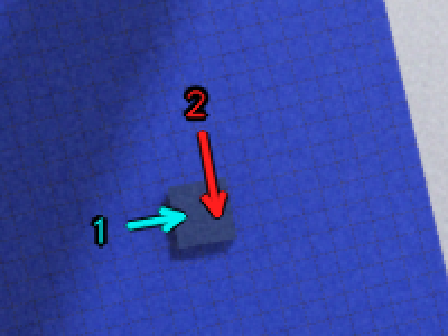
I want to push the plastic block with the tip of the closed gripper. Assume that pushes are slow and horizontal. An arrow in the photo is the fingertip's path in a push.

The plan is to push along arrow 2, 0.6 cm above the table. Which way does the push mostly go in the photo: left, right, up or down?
down

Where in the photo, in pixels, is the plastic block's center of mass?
(203, 212)

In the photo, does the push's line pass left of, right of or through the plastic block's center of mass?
Right of it

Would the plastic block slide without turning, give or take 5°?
No
